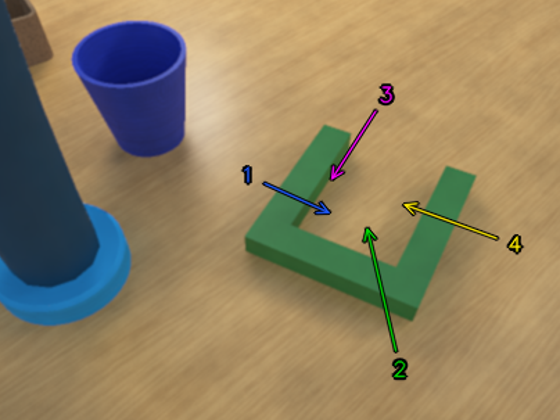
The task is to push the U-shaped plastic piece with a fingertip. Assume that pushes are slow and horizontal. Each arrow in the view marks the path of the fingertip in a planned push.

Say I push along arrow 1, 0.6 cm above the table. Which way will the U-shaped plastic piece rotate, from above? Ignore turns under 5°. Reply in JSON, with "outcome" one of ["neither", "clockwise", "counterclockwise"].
{"outcome": "neither"}

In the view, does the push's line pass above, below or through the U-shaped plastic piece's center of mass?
Through it

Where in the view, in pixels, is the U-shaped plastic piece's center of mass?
(357, 224)

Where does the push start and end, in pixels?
From (264, 183) to (328, 212)
